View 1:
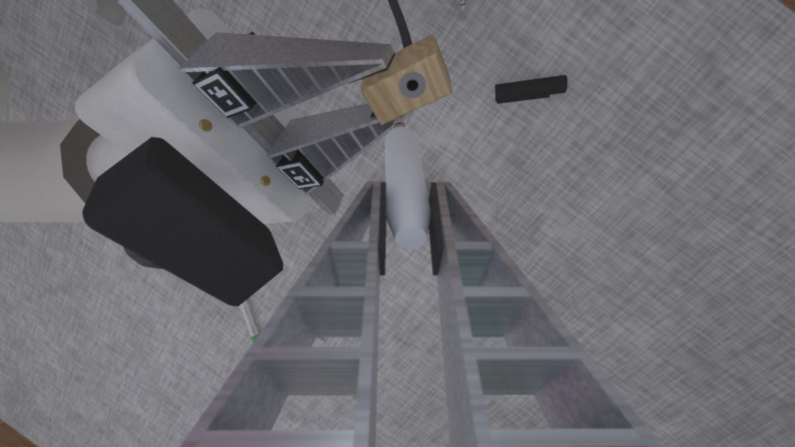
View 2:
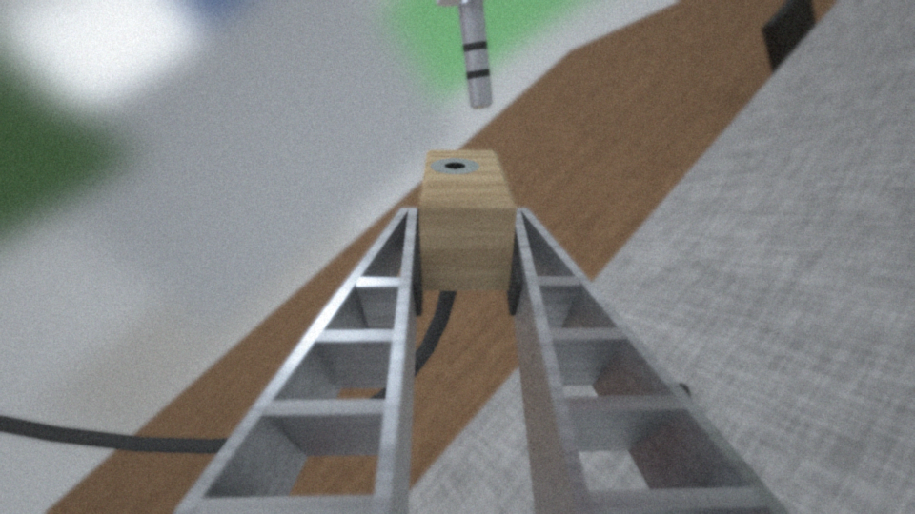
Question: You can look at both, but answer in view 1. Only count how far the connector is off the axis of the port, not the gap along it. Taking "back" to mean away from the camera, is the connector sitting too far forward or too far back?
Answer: too far back
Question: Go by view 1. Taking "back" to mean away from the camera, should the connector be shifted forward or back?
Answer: forward
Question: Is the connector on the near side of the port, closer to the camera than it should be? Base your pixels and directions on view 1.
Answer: No
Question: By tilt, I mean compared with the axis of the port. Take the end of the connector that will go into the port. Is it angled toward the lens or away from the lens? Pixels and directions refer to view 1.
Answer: Away from the lens
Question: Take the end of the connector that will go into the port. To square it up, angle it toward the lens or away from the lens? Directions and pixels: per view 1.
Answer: Toward the lens
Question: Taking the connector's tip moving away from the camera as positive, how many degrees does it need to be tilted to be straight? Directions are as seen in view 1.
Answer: -10°
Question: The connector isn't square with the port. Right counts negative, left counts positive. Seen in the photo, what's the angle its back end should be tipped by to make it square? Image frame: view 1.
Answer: 2°
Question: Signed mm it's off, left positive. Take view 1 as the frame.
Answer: 4.8 mm
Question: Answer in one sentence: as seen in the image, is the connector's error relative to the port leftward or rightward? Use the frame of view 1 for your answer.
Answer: Its error is leftward.
